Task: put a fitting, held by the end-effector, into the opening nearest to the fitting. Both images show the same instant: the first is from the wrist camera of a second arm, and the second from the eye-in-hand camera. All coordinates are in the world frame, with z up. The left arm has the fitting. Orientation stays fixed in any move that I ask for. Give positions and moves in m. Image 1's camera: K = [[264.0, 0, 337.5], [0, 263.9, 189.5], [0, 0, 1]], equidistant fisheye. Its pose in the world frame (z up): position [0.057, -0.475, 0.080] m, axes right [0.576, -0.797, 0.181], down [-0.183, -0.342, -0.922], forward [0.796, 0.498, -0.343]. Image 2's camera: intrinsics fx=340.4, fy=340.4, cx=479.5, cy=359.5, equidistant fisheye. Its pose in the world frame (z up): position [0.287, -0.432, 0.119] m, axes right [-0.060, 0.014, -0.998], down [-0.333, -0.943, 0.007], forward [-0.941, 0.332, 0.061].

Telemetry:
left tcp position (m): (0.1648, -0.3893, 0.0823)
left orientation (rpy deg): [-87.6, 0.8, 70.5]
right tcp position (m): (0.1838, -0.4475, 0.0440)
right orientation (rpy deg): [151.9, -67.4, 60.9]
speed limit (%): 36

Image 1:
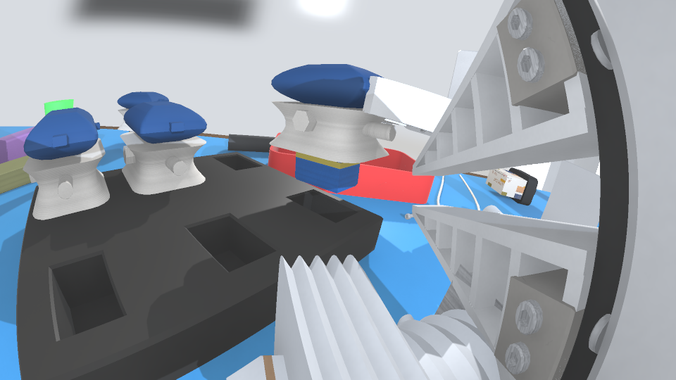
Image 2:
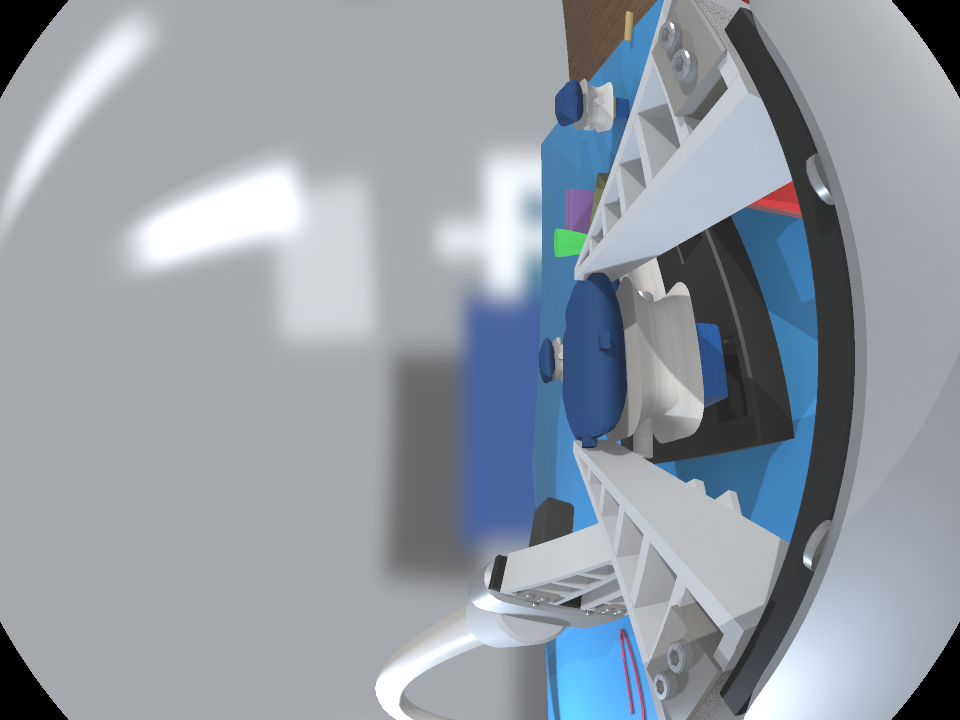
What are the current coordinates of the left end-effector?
(0.1648, -0.3893, 0.0823)
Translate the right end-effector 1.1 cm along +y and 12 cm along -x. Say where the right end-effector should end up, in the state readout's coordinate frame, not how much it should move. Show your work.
Now at (0.1838, -0.4475, 0.0440)
Move by (-0.1200, 0.0110, 0.0000)
x: 0.1838 - 0.1200 = 0.0638
y: -0.4475 + 0.0110 = -0.4365
z: 0.0440 + 0.0000 = 0.0440
=> (0.0638, -0.4365, 0.0440)
